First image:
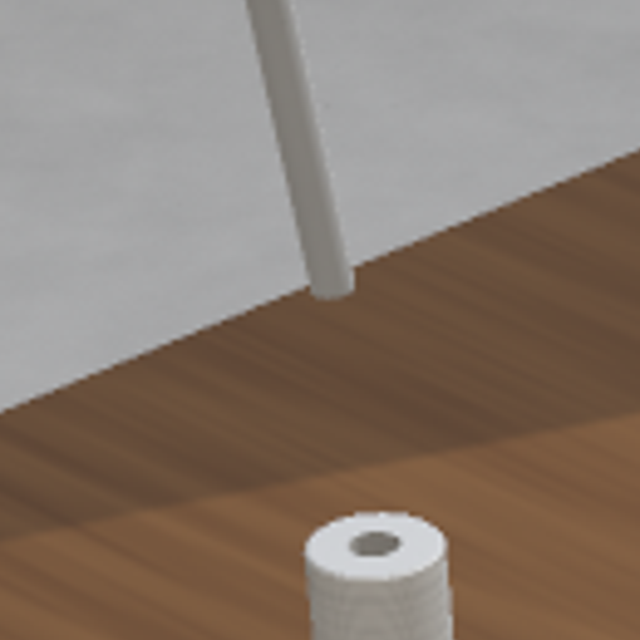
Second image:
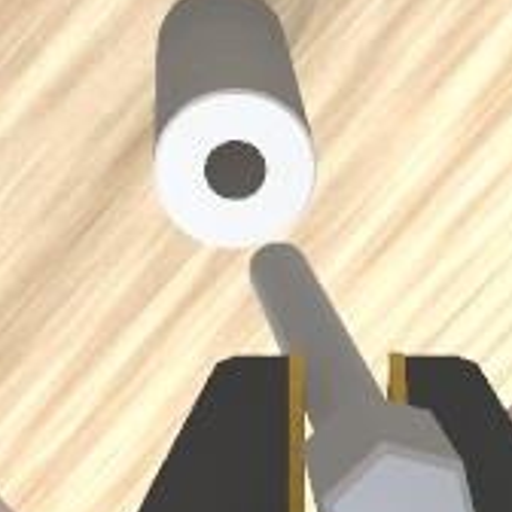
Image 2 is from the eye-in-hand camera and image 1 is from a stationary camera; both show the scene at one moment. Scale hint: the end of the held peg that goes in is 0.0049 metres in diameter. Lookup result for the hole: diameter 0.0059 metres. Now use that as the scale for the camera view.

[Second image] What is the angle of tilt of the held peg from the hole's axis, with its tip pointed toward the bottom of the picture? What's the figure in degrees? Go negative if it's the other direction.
+5

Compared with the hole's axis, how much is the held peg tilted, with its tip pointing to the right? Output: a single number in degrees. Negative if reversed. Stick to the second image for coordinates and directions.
-3

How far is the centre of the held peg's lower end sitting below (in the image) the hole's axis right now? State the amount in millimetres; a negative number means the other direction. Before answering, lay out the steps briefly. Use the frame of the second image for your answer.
Tip at (278, 271), hole at (235, 170)
Gap along the axis ≈ 30.8 mm
Pushed straight in, it lands at (262, 173)
Its miss has a component of 3.9 px toward the bottom of the picture
Scale that way ≈ 10.28 px/mm
Offset = 3.9 / 10.28 = 0.4 mm
Answer: +0.4

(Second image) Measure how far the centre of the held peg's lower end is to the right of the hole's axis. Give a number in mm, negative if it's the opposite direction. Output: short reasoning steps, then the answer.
Tip at (278, 271), hole at (235, 170)
Gap along the axis ≈ 30.8 mm
Pushed straight in, it lands at (262, 173)
Its miss has a component of 27.4 px to the right
Scale that way ≈ 10.62 px/mm
Offset = 27.4 / 10.62 = 2.6 mm
Answer: +2.6
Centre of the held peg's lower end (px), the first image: (333, 288)
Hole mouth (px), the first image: (374, 544)
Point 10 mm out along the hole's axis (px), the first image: (366, 465)
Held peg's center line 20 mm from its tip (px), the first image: (296, 122)
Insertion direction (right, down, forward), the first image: [-0.03, 0.82, 0.57]
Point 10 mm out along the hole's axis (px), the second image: (238, 198)
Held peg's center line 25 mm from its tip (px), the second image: (315, 345)
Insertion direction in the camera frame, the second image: [-0.05, -0.24, 0.97]
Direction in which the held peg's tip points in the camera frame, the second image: [-0.10, -0.15, 0.98]
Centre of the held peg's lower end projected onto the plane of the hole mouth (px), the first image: (358, 537)
